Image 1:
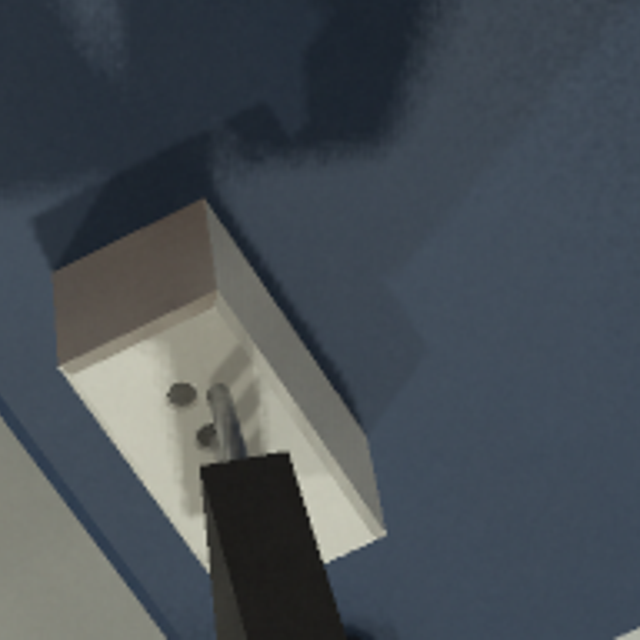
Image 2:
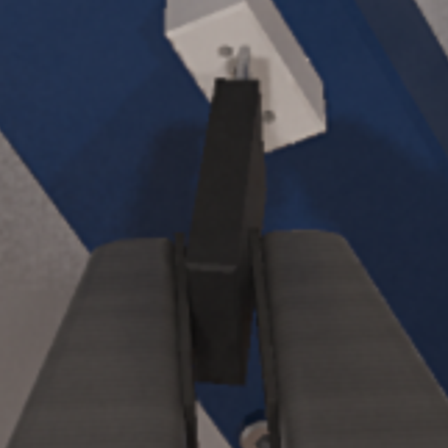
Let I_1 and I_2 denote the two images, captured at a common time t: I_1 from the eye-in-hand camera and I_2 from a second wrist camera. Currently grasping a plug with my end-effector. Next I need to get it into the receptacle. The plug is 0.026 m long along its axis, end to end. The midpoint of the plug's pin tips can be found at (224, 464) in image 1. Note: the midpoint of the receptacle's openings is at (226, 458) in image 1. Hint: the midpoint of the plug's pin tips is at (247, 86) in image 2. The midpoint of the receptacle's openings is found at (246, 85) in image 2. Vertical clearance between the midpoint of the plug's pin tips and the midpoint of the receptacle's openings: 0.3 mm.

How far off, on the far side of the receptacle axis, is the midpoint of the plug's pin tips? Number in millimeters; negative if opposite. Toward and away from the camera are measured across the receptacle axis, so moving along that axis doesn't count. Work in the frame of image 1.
0.0

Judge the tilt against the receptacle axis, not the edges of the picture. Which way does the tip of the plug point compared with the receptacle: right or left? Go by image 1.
Left

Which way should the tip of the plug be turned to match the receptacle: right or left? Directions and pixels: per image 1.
Right

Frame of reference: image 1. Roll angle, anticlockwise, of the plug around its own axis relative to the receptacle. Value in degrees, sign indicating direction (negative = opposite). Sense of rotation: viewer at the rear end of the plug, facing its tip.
-24

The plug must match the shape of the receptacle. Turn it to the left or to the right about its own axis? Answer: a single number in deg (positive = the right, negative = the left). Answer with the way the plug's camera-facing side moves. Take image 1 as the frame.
-24
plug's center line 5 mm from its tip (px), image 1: (248, 546)
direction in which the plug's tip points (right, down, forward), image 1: [-0.12, -0.46, 0.88]
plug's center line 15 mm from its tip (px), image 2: (230, 212)
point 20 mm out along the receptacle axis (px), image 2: (250, 263)
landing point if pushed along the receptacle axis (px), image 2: (247, 84)
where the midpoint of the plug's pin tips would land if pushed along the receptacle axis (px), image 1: (224, 459)

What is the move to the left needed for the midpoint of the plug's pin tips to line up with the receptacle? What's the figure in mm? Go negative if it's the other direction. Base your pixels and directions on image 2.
0.1
